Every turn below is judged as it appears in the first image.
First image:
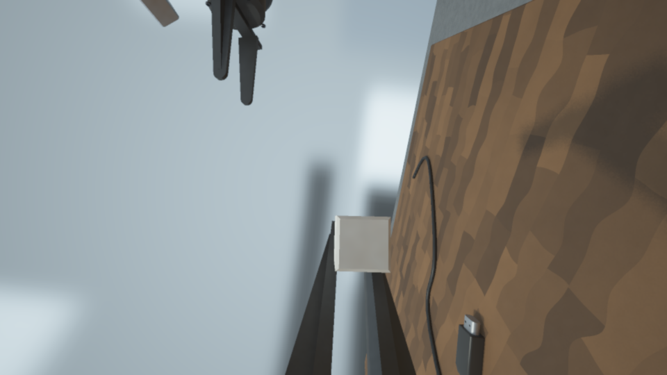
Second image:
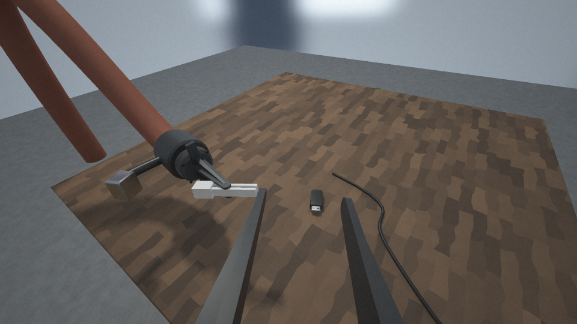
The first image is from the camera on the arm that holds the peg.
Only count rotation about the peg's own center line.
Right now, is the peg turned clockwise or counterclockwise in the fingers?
counterclockwise
